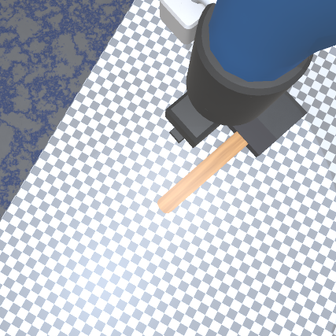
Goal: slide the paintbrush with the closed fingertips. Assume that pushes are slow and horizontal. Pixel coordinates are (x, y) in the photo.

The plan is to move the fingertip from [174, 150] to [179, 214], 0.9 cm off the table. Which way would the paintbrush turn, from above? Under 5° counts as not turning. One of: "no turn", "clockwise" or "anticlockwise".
anticlockwise
